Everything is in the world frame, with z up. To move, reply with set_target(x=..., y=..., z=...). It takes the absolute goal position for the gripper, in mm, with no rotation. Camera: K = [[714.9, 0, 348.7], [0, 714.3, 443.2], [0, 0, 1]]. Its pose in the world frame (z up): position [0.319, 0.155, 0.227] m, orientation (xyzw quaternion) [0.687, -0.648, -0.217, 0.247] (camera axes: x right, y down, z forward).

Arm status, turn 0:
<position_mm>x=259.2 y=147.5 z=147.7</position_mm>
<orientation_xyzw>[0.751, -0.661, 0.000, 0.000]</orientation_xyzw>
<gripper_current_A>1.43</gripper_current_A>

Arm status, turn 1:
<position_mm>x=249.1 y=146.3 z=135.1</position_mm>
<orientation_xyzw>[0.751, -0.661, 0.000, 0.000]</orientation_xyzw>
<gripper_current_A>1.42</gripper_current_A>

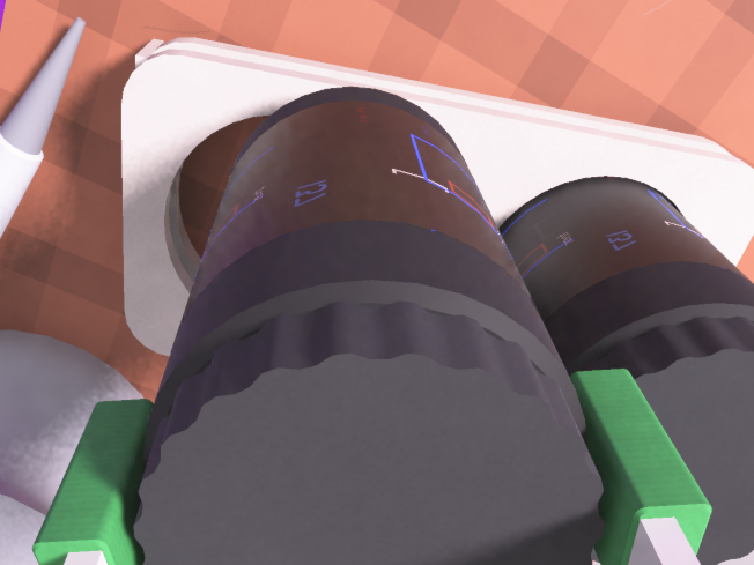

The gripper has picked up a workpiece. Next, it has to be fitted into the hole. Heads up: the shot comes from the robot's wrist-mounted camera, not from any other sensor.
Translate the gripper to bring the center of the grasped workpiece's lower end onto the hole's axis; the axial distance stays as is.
set_target(x=237.2, y=164.4, z=135.1)
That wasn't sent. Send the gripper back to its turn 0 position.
set_target(x=259.2, y=147.5, z=147.7)
